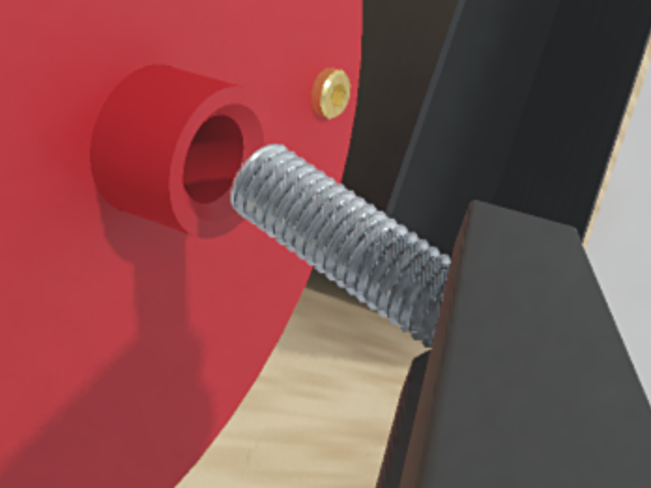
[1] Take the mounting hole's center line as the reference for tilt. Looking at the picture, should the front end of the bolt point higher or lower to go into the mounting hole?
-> lower
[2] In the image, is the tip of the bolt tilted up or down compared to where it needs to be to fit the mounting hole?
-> up
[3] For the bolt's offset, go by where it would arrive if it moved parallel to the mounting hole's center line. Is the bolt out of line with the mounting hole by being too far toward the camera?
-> Yes
